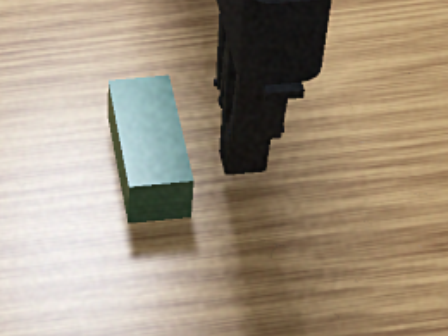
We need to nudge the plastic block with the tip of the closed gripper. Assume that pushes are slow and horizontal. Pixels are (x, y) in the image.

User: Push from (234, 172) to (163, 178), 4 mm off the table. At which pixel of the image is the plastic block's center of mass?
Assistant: (149, 147)

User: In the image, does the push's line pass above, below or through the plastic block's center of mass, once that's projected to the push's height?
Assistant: Below it

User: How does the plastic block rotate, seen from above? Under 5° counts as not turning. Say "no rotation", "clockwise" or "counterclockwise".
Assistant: clockwise
